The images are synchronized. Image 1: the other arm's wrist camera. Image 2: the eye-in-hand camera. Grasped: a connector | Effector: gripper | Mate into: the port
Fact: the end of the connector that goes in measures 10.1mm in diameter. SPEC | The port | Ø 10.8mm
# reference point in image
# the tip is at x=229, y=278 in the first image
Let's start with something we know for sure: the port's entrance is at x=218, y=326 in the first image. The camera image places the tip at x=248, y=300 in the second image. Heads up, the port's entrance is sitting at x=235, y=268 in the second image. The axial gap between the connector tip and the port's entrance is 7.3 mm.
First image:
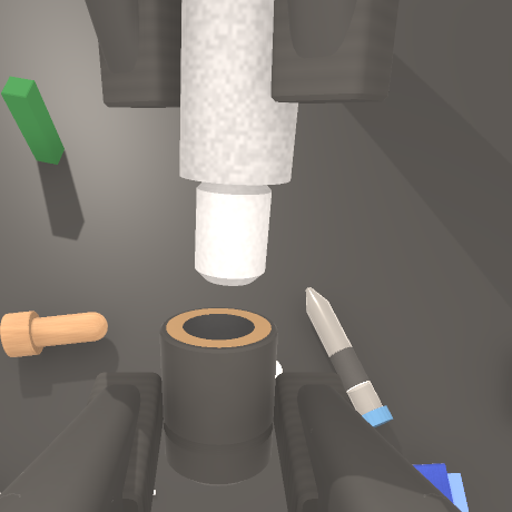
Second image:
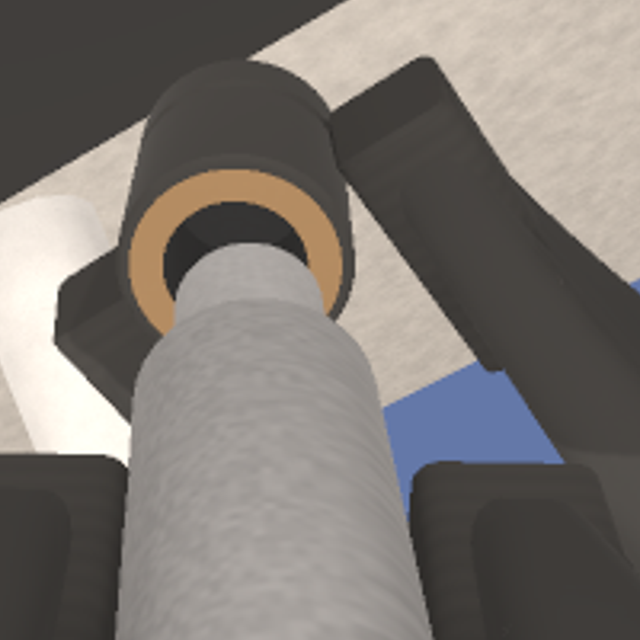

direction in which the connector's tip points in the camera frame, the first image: [-0.04, 0.91, 0.41]
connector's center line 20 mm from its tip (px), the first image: x=237, y=128
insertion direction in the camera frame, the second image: [0.01, -0.47, 0.88]
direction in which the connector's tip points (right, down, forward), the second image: [-0.04, -0.47, 0.88]
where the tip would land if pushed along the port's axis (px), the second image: x=249, y=254

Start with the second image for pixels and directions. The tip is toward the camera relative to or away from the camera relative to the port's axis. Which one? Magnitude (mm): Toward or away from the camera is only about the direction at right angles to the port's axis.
1 mm toward
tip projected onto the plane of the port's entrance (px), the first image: x=228, y=325
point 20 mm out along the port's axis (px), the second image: x=227, y=411

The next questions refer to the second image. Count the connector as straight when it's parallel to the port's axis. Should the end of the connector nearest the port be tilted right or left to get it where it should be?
right

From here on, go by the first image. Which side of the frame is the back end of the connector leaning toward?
Right

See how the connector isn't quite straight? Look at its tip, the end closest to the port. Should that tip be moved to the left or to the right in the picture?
Right
